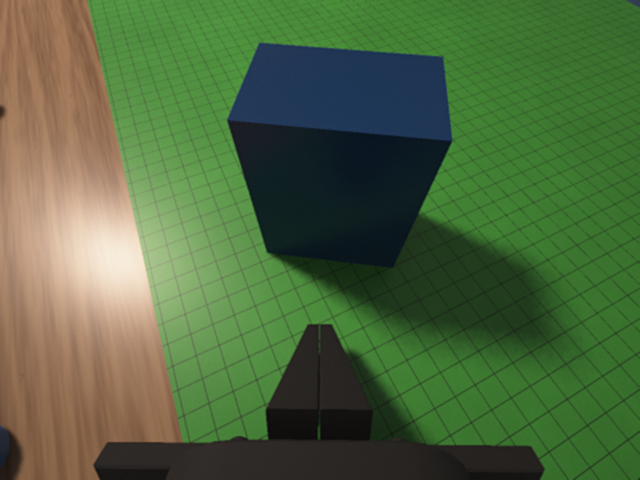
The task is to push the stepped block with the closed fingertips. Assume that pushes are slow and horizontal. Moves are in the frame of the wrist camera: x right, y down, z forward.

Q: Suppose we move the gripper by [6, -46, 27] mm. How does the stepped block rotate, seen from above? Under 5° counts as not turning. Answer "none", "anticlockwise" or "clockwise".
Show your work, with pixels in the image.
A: The push goes from [319, 336] to [333, 220].
In the image, it goes mostly up.
The center of mass is at [340, 156]. Projected to the push's height, it's at [338, 186].
The push's line passes through the center of mass.
Pushing up, through the center of mass, slides it with almost no turn.
Answer: none
